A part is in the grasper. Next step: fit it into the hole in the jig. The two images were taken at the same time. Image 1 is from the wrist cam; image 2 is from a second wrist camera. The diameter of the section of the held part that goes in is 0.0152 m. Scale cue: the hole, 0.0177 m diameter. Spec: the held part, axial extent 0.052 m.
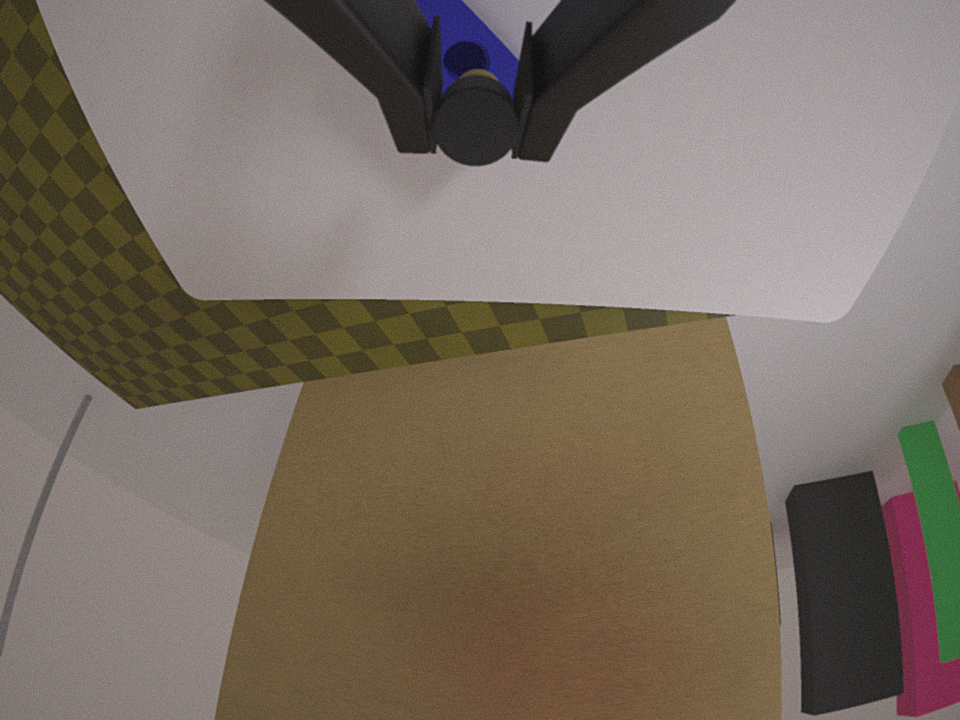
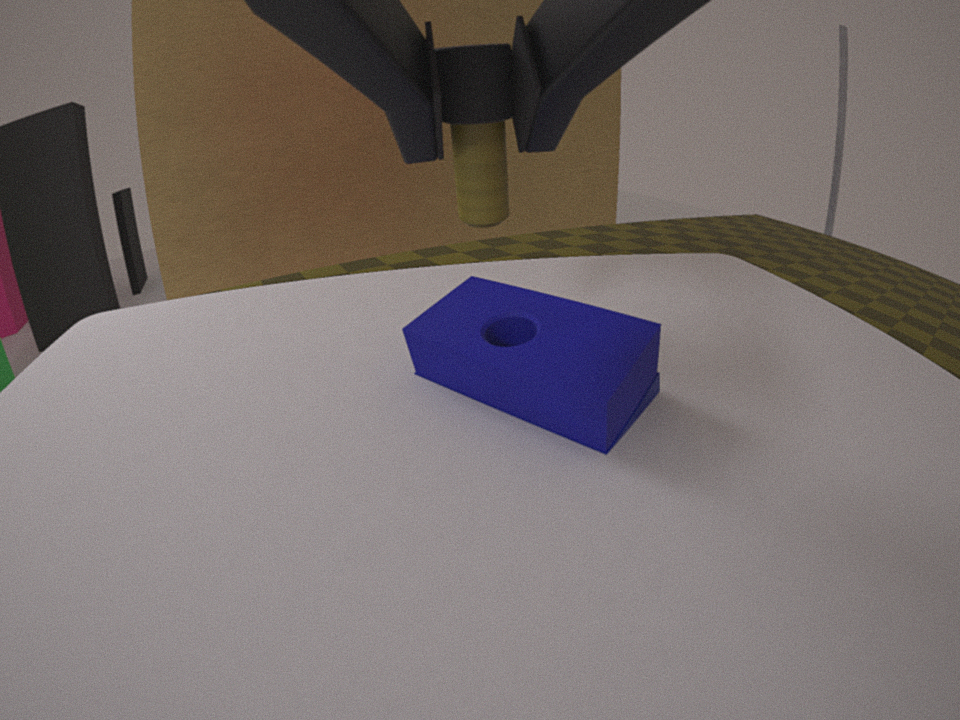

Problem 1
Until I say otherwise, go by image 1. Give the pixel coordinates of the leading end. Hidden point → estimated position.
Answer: (478, 89)
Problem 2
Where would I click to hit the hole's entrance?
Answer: (465, 62)
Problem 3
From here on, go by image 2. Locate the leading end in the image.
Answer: (484, 220)
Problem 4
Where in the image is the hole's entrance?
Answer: (510, 328)
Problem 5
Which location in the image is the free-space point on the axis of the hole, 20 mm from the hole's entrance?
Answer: (501, 276)
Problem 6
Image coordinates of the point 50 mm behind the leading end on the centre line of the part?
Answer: (472, 53)
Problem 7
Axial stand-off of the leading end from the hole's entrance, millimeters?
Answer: 37.6 mm
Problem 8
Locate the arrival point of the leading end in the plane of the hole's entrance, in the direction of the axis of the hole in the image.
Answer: (502, 322)
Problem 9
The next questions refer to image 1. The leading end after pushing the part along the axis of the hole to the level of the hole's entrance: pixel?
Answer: (469, 72)
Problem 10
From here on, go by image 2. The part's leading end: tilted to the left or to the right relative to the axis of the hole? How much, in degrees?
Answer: Left, 6°
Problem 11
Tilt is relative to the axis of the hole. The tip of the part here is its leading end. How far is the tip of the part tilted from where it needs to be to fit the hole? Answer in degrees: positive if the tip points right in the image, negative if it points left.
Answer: -6°
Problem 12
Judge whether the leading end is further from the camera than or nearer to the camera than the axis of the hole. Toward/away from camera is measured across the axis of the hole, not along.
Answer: Further
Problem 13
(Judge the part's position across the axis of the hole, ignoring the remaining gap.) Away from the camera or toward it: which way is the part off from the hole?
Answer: away
